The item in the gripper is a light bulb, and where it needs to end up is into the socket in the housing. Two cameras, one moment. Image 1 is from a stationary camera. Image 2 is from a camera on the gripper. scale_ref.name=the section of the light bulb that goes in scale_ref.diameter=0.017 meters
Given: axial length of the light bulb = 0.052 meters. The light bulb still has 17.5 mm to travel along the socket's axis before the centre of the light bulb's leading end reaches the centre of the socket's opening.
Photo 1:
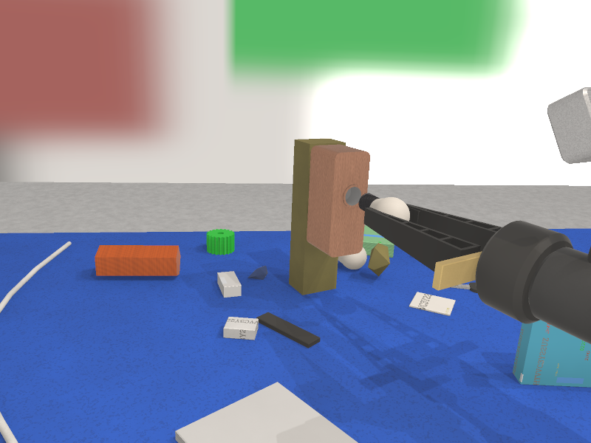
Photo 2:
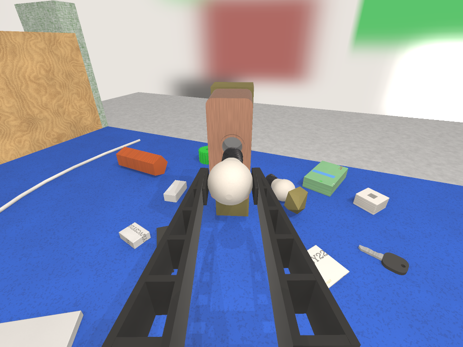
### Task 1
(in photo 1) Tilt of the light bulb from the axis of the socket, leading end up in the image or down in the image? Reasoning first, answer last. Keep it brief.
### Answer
Leading end at [365, 201]
30 mm back along its center line: [386, 212]
If it were straight, that would be at [386, 209]
The difference has a component of 2.9 px down in the image
At about 1.17 px/mm, that's 2.9 / 1.17 = 2.5 mm
Its back end leans asin(2.5 / 30) = 5° that way, so its leading end points up in the image
=> Up

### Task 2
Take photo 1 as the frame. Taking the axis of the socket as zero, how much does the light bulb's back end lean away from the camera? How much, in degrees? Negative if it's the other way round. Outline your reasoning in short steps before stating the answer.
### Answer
If it were straight, the light bulb would be seen about 39° from end-on
It's seen about 42° from end-on
Its back end leans 42 - 39 = 3° away from the camera, so its leading end points toward the camera
=> 3
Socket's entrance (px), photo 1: [353, 196]
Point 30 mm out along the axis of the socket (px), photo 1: [372, 204]
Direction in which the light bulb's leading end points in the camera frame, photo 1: [-0.47, -0.36, 0.80]
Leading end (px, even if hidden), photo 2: [232, 155]
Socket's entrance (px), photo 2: [232, 146]
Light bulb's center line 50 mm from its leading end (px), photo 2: [229, 195]
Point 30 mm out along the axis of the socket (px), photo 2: [229, 161]
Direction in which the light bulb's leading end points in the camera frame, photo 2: [0.05, -0.57, 0.82]
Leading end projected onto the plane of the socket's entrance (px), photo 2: [233, 147]
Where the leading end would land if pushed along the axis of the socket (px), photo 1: [354, 196]

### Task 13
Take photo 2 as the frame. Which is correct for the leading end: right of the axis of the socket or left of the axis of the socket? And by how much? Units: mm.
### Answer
Right, 1.6 mm
